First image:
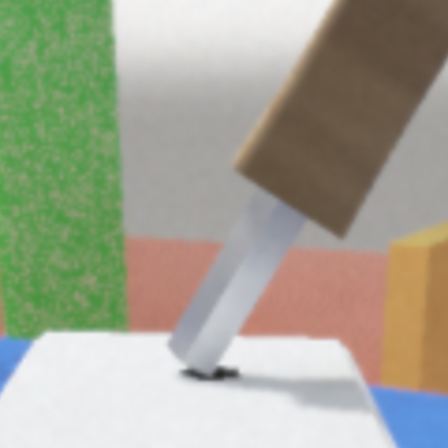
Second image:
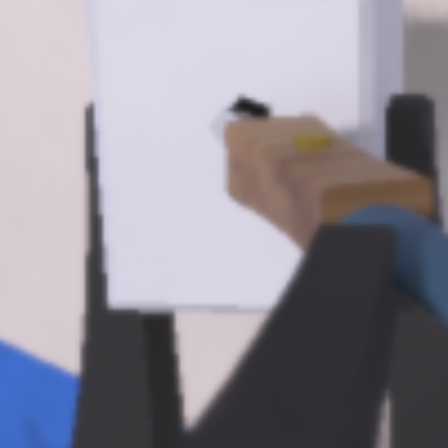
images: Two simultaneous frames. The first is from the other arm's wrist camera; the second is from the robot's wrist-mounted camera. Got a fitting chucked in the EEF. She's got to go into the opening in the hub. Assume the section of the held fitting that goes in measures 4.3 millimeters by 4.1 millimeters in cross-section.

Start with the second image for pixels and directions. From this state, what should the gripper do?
Swing the fitting's back end 29° left and 2° up in the image, pivoting on its tip. Shift the fitting 1.7 mm right. Then slide it straight in.
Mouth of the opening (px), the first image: (211, 372)
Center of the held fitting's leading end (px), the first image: (190, 360)
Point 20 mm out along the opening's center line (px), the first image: (220, 90)
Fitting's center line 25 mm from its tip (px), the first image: (376, 49)
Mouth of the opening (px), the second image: (248, 120)
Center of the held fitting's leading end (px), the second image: (229, 126)
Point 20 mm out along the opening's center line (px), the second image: (202, 165)
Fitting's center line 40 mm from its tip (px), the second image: (389, 236)
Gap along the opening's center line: 1.0 mm
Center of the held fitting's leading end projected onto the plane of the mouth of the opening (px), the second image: (232, 124)
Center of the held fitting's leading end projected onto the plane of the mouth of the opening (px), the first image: (189, 373)
